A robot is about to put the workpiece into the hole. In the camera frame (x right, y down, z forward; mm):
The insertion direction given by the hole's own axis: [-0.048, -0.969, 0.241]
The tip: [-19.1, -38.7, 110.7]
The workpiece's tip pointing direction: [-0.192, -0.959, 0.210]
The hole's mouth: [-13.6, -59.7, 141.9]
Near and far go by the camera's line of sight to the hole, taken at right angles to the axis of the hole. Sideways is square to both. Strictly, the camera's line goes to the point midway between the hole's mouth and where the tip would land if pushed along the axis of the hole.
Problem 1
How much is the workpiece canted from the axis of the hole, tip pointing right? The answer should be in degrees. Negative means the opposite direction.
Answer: -8
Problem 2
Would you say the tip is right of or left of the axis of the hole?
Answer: Left
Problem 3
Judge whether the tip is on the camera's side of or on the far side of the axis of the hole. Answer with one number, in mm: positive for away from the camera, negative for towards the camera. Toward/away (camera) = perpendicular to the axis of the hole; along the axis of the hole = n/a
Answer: -24
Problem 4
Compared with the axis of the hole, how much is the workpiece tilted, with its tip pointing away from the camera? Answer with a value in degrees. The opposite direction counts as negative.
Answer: -1
